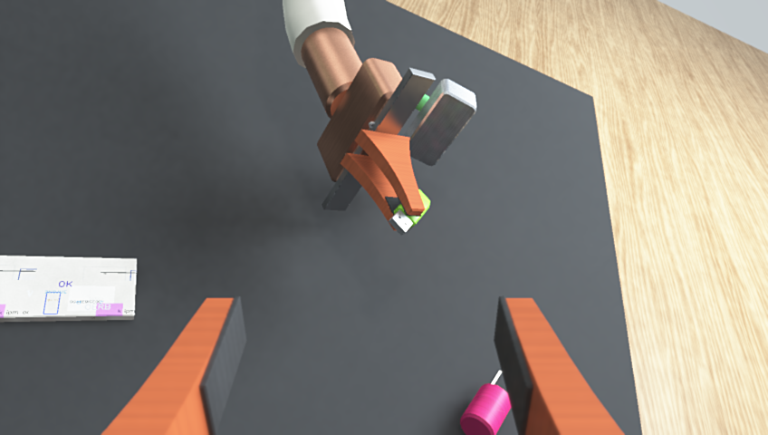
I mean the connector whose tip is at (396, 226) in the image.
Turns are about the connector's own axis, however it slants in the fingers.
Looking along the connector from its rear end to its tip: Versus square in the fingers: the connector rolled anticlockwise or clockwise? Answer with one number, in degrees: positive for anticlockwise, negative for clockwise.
10
